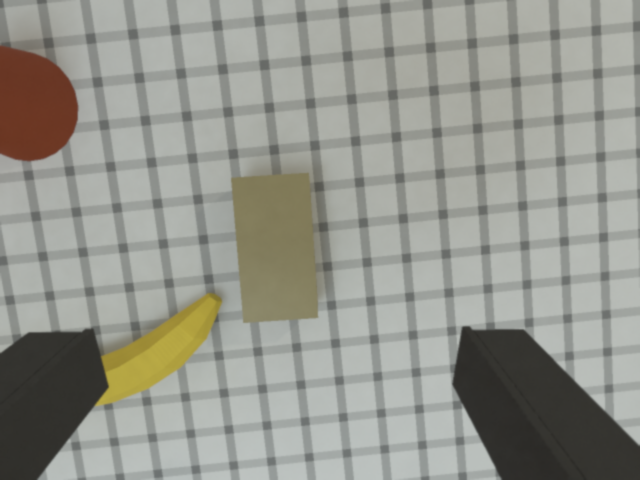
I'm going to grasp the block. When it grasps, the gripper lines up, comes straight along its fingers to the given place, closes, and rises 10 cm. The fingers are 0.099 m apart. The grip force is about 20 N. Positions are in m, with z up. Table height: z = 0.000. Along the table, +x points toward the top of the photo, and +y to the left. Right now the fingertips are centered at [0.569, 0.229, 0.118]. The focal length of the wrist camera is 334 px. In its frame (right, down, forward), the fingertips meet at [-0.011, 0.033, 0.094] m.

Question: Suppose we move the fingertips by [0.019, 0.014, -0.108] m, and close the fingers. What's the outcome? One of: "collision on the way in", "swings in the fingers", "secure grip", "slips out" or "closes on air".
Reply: secure grip
